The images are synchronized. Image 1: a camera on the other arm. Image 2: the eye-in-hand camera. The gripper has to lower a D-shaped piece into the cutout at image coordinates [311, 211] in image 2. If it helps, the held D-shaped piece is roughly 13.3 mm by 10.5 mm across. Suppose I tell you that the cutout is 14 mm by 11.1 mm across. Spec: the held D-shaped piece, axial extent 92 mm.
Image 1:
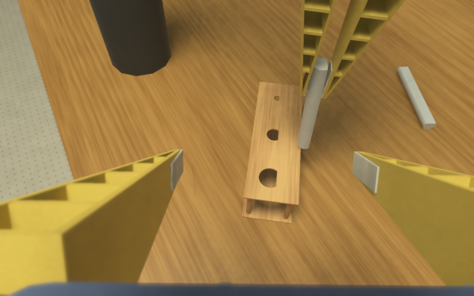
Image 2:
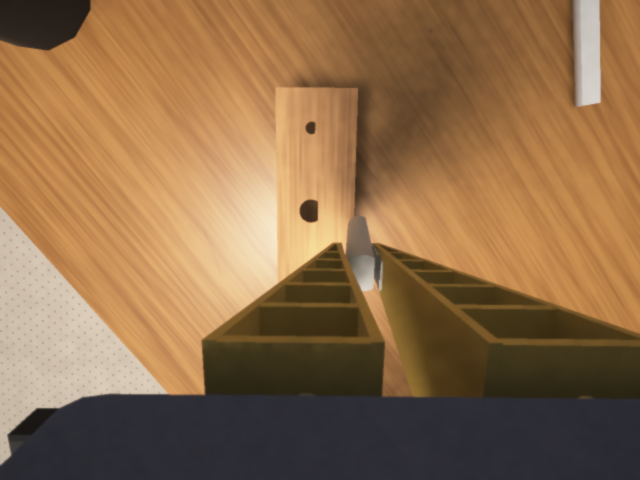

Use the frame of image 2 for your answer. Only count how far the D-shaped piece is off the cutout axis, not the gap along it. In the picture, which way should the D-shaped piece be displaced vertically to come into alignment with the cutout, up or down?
Up
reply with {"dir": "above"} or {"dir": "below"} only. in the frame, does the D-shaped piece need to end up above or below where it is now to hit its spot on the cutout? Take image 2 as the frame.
{"dir": "above"}
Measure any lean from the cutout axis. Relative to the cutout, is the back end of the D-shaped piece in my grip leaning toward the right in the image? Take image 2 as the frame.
No
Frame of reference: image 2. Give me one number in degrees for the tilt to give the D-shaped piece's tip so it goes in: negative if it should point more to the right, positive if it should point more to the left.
+3°
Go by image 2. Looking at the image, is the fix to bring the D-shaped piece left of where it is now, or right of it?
The fix is to bring it left.
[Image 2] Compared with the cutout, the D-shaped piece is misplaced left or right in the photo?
Right
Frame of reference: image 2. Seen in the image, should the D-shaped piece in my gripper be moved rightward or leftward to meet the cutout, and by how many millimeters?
Leftward, 28.3 mm
